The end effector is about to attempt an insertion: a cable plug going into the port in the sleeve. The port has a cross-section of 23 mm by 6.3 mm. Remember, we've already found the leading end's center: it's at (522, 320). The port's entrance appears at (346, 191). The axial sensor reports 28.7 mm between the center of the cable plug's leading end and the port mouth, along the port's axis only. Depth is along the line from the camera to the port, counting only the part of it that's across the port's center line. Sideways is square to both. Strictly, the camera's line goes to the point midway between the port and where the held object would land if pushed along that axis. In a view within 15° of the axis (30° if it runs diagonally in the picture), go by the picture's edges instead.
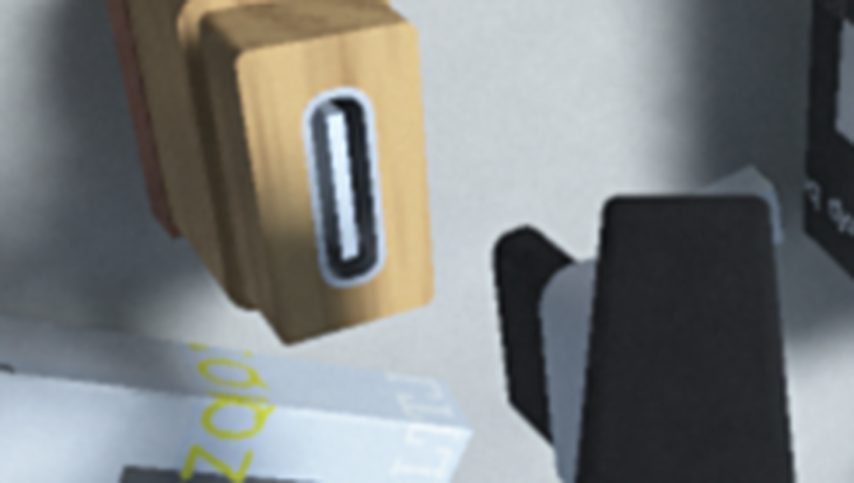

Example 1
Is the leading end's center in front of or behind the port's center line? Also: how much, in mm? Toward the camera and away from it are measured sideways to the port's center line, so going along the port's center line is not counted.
behind, 5.7 mm
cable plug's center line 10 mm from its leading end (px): (577, 369)
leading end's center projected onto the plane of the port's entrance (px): (402, 197)
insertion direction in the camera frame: [-0.57, -0.53, 0.63]
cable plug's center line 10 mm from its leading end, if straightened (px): (573, 372)

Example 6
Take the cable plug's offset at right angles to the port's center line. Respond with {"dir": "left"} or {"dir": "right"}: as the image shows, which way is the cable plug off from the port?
{"dir": "right"}

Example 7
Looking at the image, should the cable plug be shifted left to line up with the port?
Yes
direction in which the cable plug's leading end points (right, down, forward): [-0.60, -0.50, 0.62]
